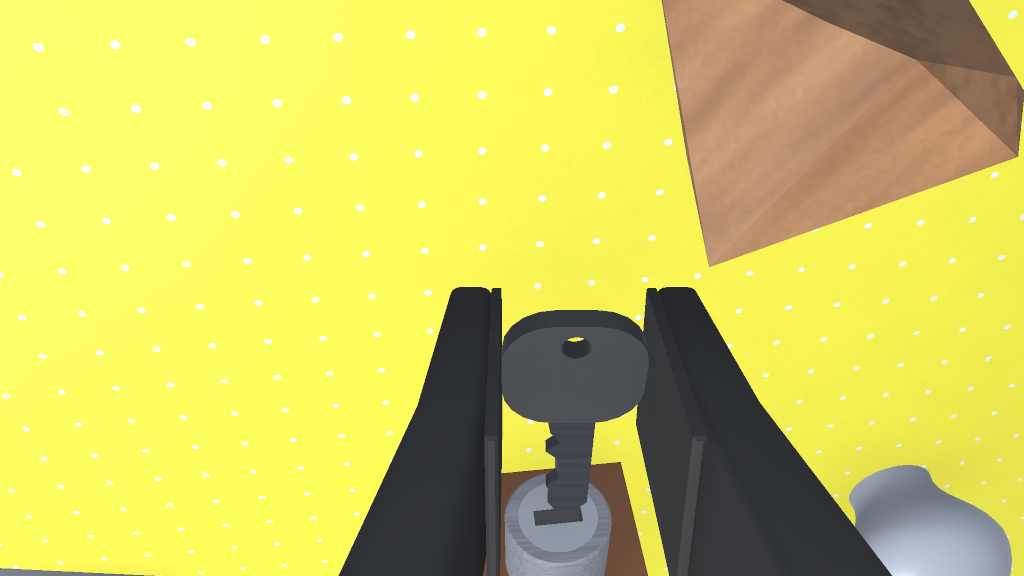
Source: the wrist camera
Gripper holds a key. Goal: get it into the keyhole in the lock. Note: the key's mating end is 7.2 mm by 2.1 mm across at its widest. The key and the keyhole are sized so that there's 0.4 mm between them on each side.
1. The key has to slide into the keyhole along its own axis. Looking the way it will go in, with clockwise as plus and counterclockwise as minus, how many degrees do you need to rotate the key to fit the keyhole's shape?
-6°
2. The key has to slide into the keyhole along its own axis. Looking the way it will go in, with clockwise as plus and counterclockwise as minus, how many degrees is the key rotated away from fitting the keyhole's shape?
+6°
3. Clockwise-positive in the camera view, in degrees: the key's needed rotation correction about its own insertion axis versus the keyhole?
-6°
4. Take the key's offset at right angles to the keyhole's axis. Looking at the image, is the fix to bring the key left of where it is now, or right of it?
The fix is to bring it left.
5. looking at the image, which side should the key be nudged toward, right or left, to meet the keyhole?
left
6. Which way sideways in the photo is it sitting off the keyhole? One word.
right
